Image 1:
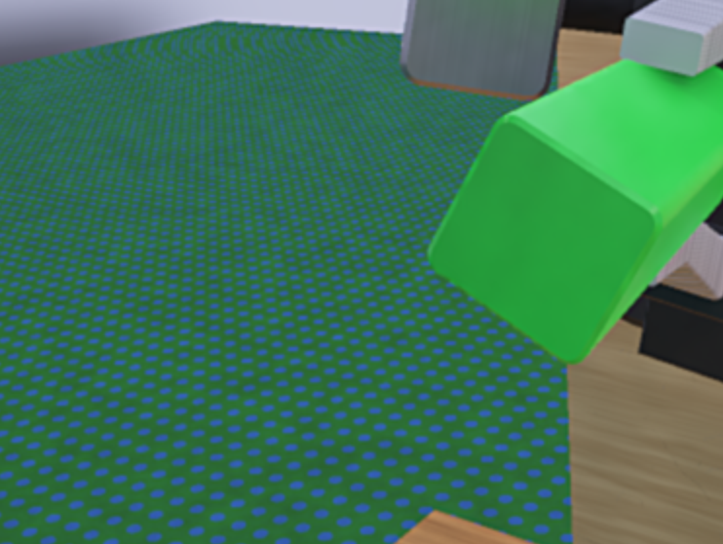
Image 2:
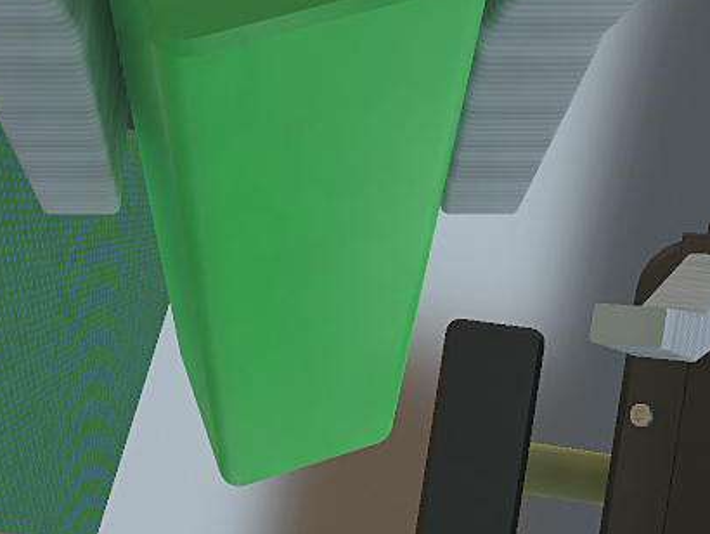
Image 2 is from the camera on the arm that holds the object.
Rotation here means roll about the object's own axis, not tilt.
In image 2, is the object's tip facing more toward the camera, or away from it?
away
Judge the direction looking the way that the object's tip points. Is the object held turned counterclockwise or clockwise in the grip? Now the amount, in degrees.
counterclockwise, 19 deg
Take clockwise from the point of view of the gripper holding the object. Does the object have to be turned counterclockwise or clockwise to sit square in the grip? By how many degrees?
clockwise, 19 deg
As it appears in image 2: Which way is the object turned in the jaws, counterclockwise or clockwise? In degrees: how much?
counterclockwise, 19 deg
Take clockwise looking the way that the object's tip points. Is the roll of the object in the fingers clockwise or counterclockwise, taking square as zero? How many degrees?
counterclockwise, 19 deg
